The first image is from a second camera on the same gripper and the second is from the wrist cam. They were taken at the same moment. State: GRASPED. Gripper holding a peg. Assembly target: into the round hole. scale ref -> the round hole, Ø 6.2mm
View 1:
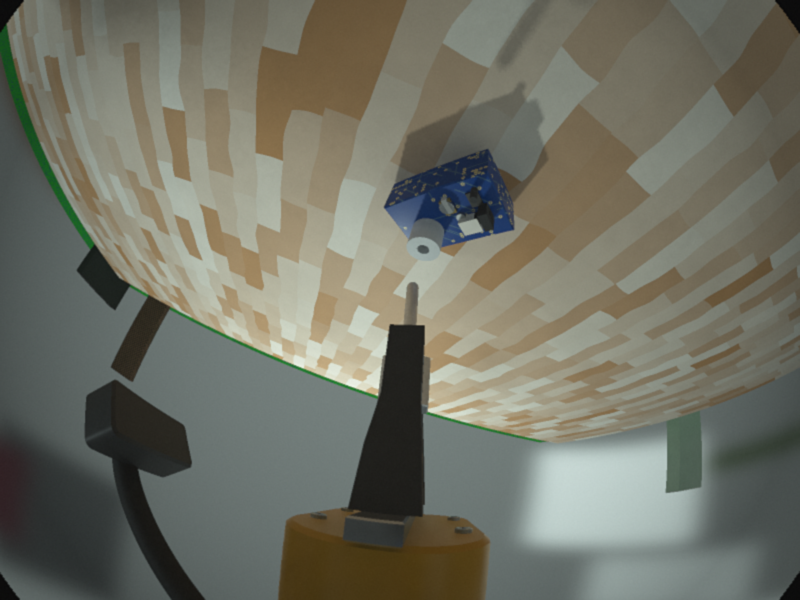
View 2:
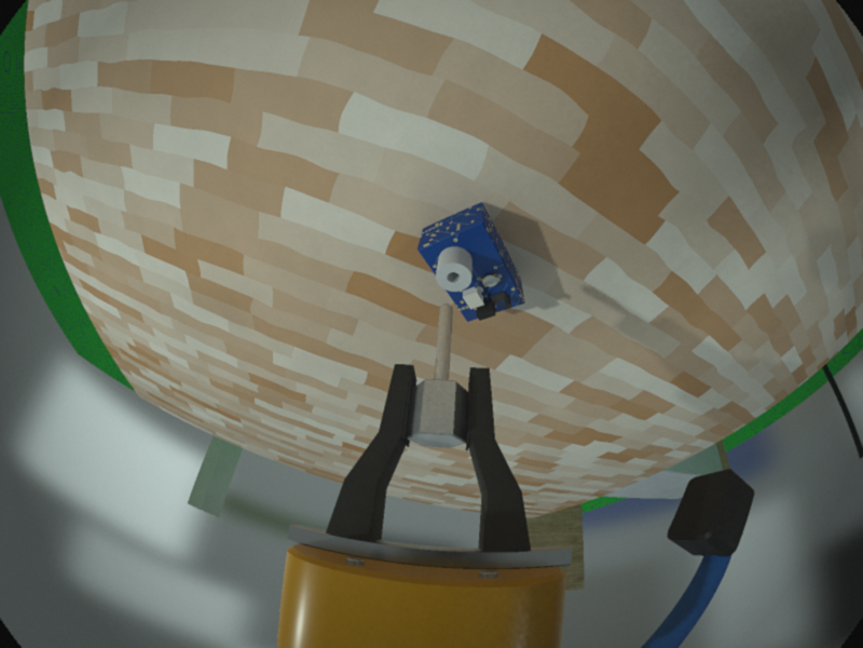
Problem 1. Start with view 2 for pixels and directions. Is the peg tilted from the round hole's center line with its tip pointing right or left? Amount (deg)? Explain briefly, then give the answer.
Tip at [446, 304]
50 mm back along its center line: [438, 417]
If it were straight, that would be at [434, 408]
The difference has a component of 4.5 px right
At about 2.96 px/mm, that's 4.5 / 2.96 = 1.5 mm
Its back end leans asin(1.5 / 50) = 2° that way, so its tip points left
So: 2 degrees left
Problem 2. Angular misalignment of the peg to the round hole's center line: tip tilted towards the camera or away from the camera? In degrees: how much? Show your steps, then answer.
If it were straight, the peg would be seen about 42° from end-on
It's seen about 51° from end-on
Its back end leans 51 - 42 = 9° away from the camera, so its tip points towards the camera
So: 9 degrees towards
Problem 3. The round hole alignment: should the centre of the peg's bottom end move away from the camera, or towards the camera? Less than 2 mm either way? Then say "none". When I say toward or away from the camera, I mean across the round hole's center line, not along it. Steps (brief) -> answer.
View 2: tip at [446, 304], round hole at [453, 277]
View 1: tip at [413, 283], round hole at [423, 249]
Let g be the gap along the axis, d the offset away from view 2's camera, and s the offset to the right in view 2
s ≈ -1.8 mm
In view 2 it looks 11.8 mm out along the axis: 0.61 g + 0.79 d + 0.01 s = 11.8
In view 1 it looks 16.2 mm out along the axis: 0.74 g - 0.09 d - 0.67 s = 16.2
Solving: g = 20.2 mm, d = -0.6 mm
So: none
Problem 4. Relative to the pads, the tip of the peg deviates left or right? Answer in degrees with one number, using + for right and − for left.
0
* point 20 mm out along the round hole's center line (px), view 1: [414, 280]
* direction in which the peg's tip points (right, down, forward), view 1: [0.08, -0.82, 0.57]
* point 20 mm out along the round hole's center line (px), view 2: [451, 306]
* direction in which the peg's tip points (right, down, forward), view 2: [0.08, -0.82, 0.57]
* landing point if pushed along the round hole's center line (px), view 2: [449, 276]
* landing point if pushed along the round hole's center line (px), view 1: [421, 251]
